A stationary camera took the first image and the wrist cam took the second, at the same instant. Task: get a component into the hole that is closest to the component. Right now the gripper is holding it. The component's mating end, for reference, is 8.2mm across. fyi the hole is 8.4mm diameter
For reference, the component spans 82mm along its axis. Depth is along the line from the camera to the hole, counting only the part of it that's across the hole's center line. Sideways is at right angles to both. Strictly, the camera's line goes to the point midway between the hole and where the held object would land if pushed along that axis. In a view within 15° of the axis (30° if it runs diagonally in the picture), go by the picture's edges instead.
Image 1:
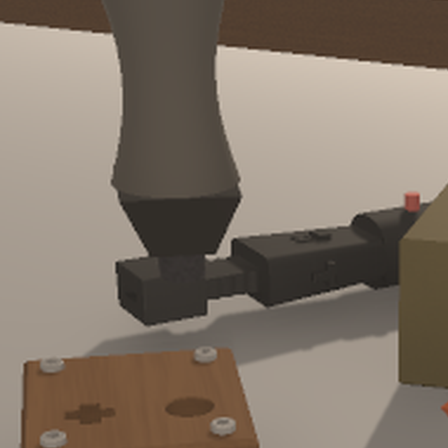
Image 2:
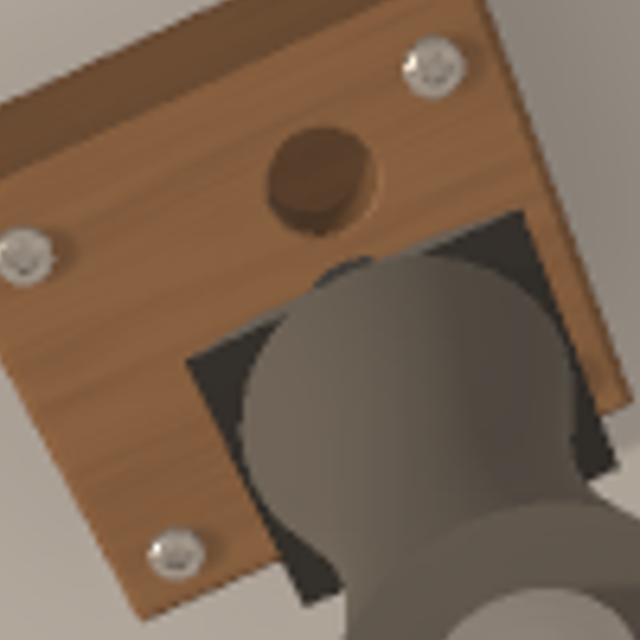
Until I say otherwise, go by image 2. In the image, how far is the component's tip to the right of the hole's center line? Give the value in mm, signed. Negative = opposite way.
-2
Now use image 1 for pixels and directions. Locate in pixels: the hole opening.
(189, 406)
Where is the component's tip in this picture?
(182, 275)
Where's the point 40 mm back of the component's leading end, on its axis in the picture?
(165, 30)
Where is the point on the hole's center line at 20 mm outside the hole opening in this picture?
(181, 298)
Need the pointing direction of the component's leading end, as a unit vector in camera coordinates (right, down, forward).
[-0.02, 0.88, 0.48]
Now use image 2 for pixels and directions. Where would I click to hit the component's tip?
(360, 312)
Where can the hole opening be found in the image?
(324, 183)
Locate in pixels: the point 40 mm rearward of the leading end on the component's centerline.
(495, 603)
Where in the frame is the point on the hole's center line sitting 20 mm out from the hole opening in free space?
(374, 287)
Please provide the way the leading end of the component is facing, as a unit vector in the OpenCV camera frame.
[-0.17, -0.54, 0.82]
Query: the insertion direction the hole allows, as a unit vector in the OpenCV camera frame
[-0.17, -0.54, 0.82]
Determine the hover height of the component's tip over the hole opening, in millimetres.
24 mm
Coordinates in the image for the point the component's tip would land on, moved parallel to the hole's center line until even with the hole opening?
(302, 186)
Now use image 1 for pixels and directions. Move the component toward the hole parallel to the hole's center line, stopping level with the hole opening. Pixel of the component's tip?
(191, 402)
